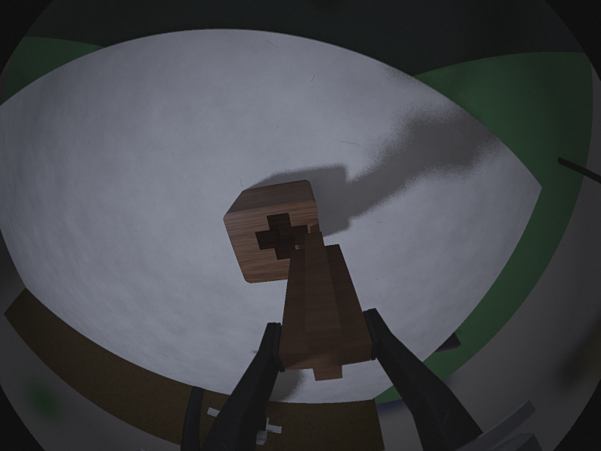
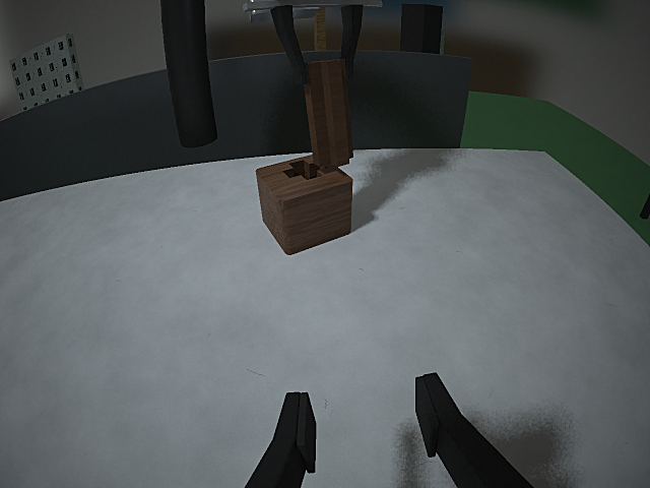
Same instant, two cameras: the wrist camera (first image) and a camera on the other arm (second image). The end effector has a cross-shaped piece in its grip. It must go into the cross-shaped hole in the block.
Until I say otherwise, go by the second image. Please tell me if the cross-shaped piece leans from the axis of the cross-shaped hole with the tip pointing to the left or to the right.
Right
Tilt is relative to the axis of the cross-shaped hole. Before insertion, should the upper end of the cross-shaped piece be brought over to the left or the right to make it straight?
right
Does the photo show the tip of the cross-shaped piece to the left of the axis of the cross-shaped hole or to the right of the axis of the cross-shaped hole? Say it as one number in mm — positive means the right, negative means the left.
+26.8
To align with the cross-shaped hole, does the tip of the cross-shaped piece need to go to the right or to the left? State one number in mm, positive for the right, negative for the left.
-26.8
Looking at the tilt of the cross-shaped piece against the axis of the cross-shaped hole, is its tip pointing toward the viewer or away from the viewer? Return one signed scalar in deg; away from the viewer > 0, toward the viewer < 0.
-6
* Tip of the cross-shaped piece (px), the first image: (316, 254)
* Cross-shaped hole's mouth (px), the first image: (282, 237)
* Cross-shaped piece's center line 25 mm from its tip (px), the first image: (318, 271)
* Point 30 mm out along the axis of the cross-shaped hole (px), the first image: (280, 261)
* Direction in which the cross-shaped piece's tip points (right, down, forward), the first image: [0.02, -0.35, 0.94]
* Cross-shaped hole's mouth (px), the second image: (305, 169)
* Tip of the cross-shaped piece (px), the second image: (333, 160)
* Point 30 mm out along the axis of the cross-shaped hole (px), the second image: (303, 139)
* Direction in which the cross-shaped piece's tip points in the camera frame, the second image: [0.10, 0.83, 0.55]
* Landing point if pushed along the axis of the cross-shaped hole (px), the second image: (333, 169)
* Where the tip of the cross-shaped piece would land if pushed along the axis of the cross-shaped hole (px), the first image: (315, 247)
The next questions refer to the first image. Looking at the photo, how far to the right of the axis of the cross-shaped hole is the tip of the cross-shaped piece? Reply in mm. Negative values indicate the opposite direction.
+24.7
